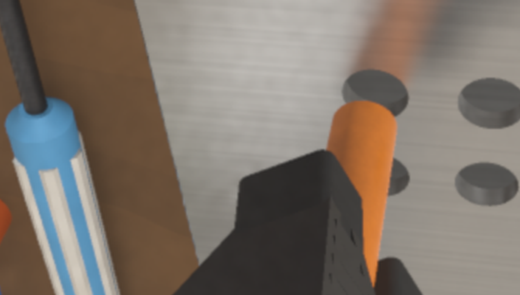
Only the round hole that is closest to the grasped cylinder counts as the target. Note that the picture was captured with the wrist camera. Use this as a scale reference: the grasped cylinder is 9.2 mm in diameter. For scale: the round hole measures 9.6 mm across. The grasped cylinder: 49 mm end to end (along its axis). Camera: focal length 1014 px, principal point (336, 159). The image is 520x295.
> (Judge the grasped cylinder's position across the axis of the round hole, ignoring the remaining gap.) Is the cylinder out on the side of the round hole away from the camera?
Yes
